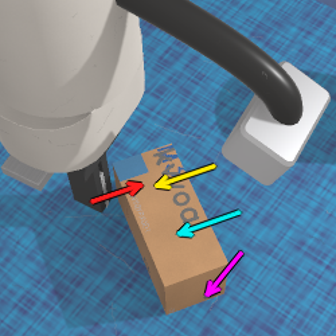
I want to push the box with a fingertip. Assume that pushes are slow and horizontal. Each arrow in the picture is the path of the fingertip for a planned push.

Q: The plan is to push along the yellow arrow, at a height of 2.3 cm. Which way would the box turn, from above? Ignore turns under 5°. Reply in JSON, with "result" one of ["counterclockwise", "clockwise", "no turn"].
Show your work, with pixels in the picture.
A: The push goes from (213, 166) to (157, 185).
In the picture, it goes mostly left.
The center of mass is at (169, 229).
The push's line passes above the center of mass.
Pushing left, above the center of mass, turns it counterclockwise.
Answer: {"result": "counterclockwise"}
